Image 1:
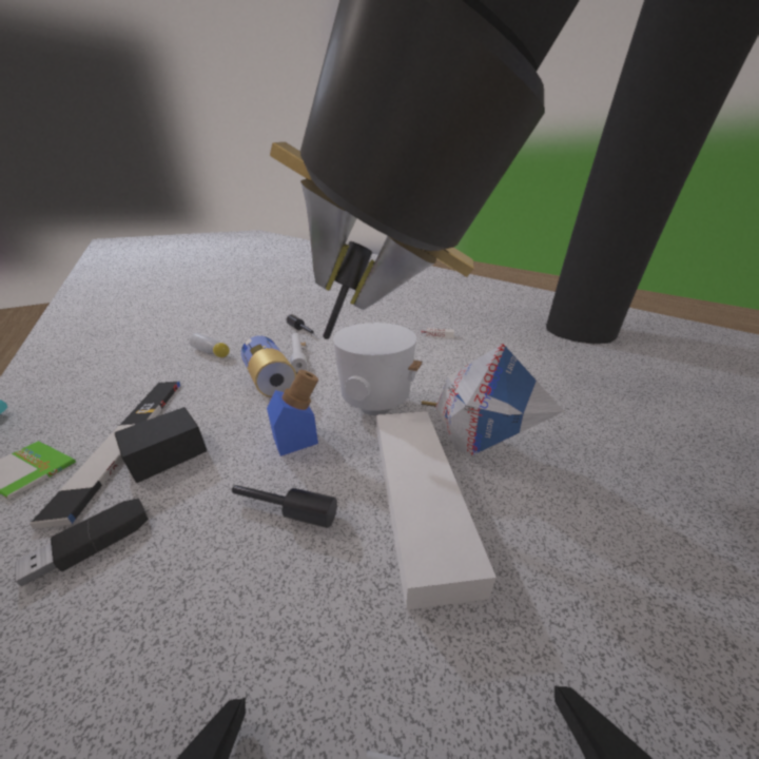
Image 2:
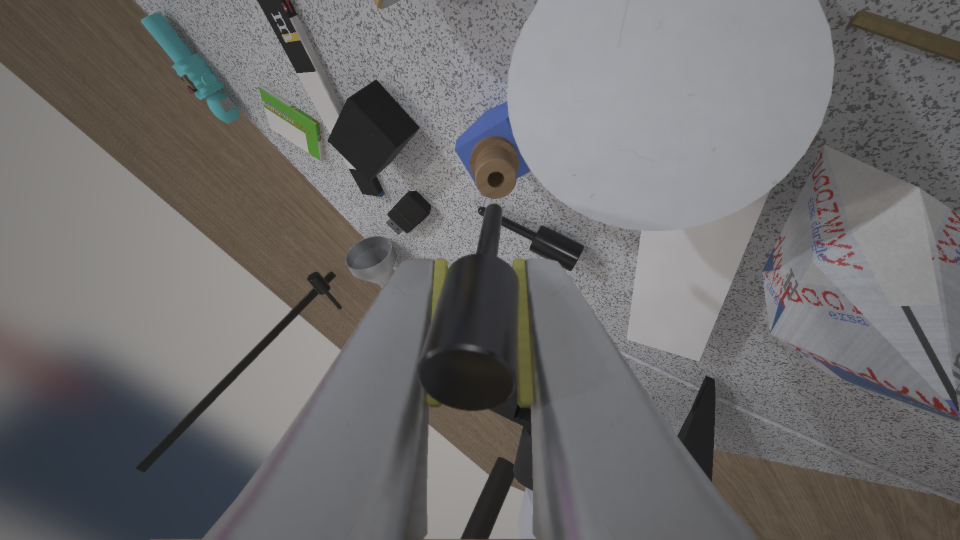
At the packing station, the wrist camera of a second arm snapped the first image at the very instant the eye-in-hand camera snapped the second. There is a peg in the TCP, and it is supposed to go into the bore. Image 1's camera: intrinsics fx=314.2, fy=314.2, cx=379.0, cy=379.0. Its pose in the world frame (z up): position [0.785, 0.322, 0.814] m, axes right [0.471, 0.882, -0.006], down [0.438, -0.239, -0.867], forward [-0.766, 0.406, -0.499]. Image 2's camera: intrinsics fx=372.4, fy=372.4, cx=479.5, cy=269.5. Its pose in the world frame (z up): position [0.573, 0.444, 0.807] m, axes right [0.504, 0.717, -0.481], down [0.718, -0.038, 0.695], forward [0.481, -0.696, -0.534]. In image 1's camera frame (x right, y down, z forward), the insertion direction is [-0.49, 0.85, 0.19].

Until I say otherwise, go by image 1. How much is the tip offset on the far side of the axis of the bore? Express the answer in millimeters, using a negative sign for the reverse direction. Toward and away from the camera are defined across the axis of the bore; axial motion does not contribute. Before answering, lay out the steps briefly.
Image 1: tip at (325, 339), bore at (309, 374)
Image 2: tip at (494, 208), bore at (495, 179)
Let g be the gap along the axis, d the offset away from image 1's camera, and s the offset to the right in image 1
s ≈ -1.3 mm
In image 1 it looks 23.8 mm out along the axis: 0.96 g + 0.28 d = 23.8
In image 2 it looks 7.5 mm out along the axis: 0.35 g - 0.94 d + 0.06 s = 7.5
Solving: g = 24.5 mm, d = 1.1 mm
Final answer: 1.1
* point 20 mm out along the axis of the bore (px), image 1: (323, 346)
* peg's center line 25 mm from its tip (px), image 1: (340, 300)
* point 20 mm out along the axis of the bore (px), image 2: (498, 204)
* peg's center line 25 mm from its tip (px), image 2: (486, 259)
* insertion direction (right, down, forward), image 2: [0.00, -0.56, 0.83]
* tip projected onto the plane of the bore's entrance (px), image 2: (491, 177)
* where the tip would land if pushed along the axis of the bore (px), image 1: (307, 373)
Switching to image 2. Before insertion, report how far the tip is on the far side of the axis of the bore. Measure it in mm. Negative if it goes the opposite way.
-1.0
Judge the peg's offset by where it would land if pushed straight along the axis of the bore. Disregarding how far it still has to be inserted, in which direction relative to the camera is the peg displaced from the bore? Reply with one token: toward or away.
toward
